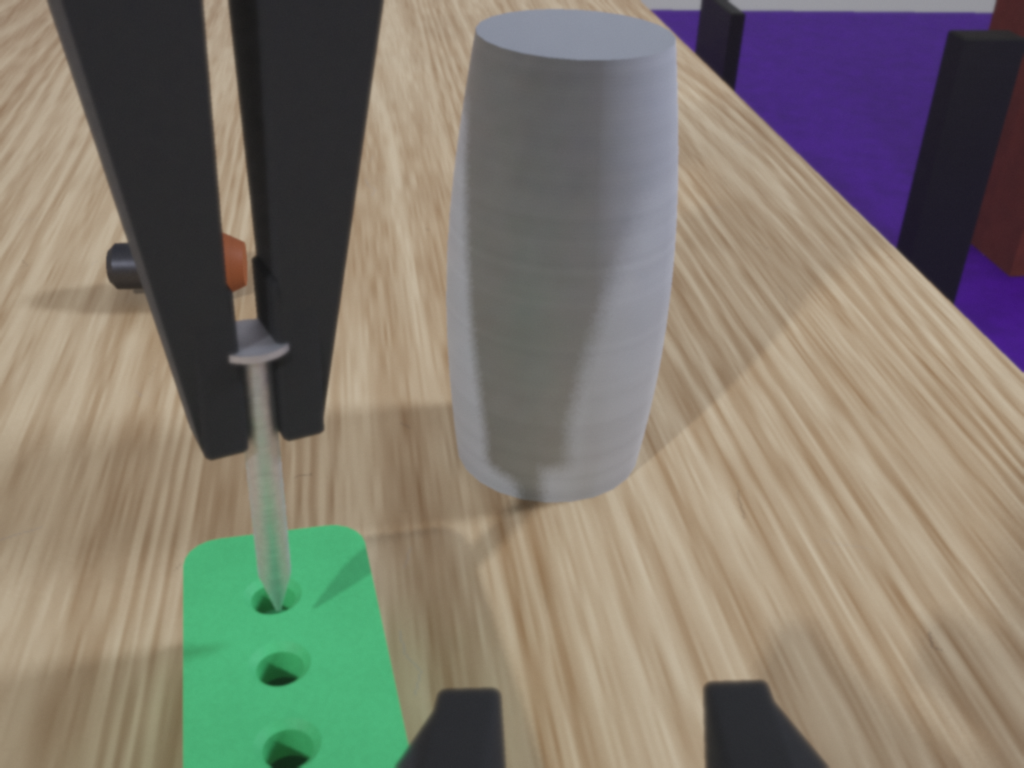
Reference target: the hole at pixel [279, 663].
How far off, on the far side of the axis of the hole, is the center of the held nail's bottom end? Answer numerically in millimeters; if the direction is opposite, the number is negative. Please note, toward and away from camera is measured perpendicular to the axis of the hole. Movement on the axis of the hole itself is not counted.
6
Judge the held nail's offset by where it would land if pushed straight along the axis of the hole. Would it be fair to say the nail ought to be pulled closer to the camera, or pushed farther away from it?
pulled
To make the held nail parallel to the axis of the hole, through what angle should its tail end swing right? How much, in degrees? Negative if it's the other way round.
0.4
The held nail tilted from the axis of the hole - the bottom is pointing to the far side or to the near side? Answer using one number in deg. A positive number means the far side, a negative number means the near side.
-1.2
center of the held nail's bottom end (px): (278, 609)
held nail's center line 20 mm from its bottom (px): (267, 503)
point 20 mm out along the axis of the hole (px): (269, 561)
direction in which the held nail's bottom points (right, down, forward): [-0.03, 0.86, 0.51]
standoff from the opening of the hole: 6 mm
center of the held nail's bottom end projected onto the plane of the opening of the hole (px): (281, 636)
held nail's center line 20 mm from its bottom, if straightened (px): (268, 505)
